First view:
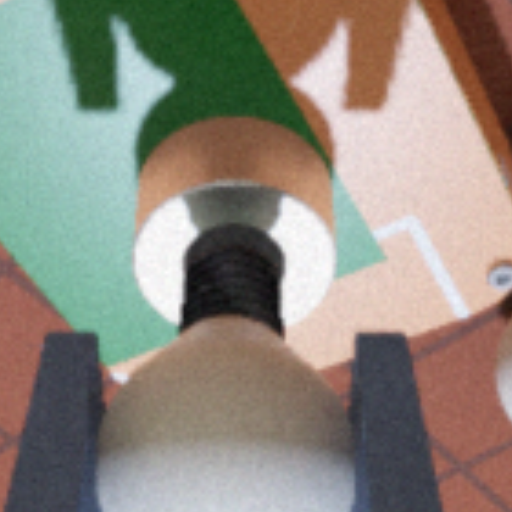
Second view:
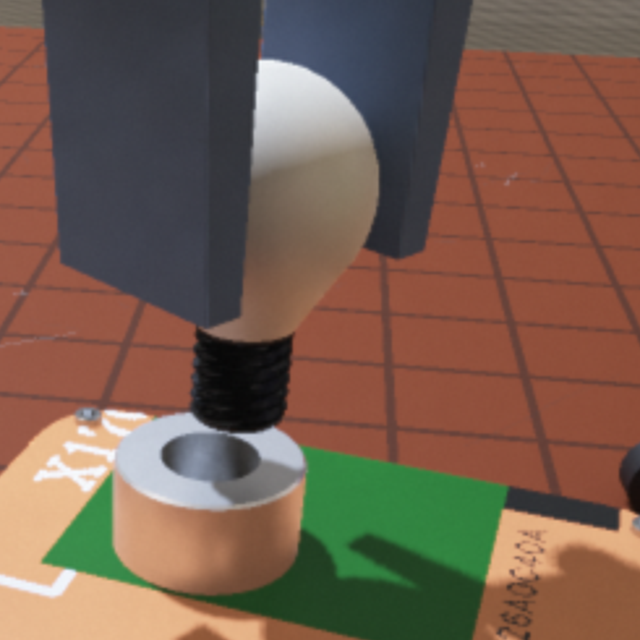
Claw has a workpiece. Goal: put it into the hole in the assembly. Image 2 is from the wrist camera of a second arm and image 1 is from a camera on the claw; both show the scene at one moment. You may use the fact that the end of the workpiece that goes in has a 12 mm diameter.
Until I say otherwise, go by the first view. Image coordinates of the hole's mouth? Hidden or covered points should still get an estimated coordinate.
[234, 265]
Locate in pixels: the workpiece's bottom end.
[232, 283]
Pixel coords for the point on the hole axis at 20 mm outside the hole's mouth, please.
[233, 384]
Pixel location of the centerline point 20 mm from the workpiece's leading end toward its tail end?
[228, 411]
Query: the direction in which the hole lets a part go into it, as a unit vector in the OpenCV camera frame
[0.00, -0.73, 0.68]
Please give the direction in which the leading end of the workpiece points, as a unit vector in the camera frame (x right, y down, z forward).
[0.02, -0.74, 0.68]
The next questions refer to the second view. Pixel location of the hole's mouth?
[210, 456]
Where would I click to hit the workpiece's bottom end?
[237, 413]
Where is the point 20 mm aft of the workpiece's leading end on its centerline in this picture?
[251, 254]
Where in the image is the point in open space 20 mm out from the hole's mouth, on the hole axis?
[219, 309]
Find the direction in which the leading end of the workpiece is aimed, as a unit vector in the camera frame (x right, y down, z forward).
[-0.03, 0.84, 0.54]
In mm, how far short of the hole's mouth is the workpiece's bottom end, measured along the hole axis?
7.8 mm
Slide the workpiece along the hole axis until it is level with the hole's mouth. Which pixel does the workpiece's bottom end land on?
[233, 468]
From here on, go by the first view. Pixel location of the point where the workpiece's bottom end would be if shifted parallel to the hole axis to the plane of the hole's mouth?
[233, 239]
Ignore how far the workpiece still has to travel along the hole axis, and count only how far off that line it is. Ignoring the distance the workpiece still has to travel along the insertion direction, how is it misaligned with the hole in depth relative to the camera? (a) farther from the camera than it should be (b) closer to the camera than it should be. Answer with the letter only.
b
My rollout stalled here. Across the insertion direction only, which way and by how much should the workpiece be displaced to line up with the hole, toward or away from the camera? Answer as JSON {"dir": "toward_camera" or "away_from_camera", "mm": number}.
{"dir": "away_from_camera", "mm": 4.1}
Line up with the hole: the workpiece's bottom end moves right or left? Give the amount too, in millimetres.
0.2 mm right
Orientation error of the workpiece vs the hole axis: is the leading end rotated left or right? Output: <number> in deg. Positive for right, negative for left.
1
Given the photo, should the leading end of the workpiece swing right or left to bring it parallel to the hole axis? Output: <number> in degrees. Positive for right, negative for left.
-1
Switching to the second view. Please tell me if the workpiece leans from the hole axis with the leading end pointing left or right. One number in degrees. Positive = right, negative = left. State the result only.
-1
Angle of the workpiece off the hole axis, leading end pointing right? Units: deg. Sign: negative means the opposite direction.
-1
